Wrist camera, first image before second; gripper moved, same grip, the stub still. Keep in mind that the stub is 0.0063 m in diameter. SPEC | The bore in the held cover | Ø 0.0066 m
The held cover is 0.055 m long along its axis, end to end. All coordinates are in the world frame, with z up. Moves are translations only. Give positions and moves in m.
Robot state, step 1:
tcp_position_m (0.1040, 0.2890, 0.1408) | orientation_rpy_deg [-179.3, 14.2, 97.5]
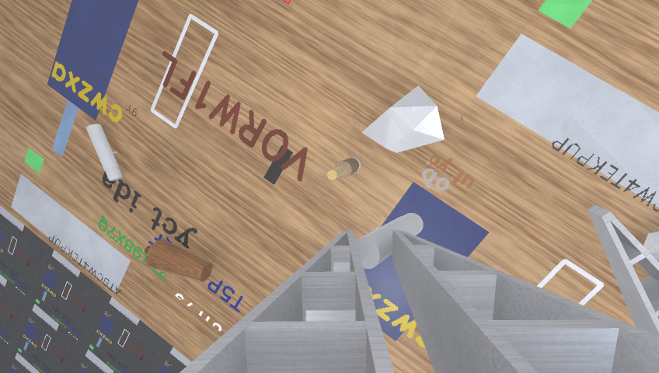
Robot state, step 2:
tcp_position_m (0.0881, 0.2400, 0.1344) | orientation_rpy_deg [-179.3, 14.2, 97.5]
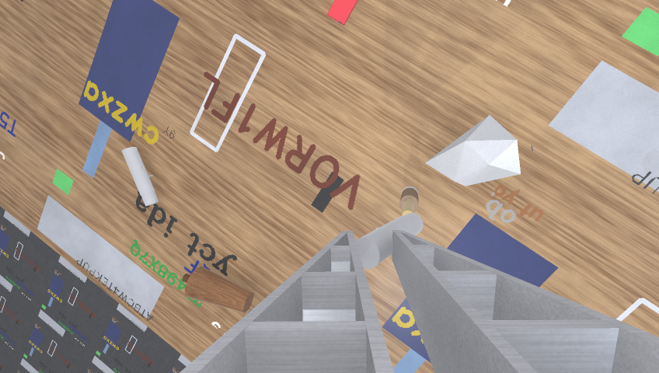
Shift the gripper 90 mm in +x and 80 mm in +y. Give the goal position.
(0.1781, 0.3200, 0.1344)
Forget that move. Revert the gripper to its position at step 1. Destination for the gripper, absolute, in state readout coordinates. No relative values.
(0.1040, 0.2890, 0.1408)
